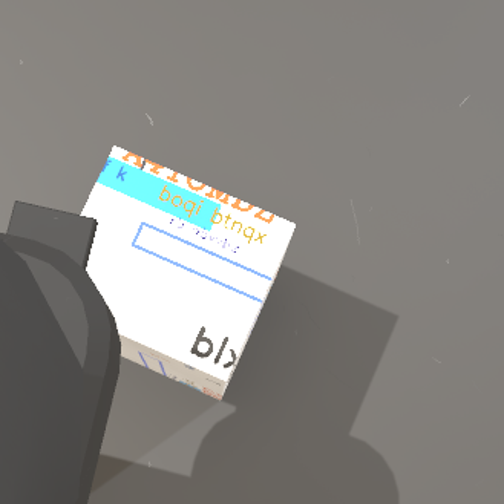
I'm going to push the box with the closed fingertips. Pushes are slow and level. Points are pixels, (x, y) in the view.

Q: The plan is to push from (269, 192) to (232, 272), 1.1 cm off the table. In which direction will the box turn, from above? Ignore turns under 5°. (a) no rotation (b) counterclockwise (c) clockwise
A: c
